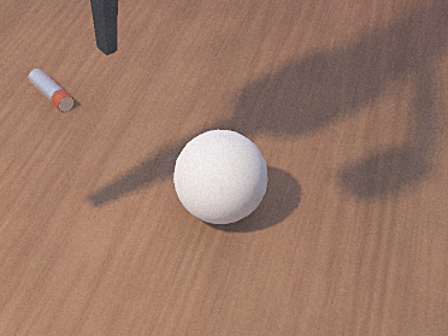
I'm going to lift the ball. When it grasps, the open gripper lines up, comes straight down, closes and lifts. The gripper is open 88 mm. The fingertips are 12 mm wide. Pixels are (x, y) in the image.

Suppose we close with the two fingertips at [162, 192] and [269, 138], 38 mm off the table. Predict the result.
It's held firmly, and lifts cleanly.
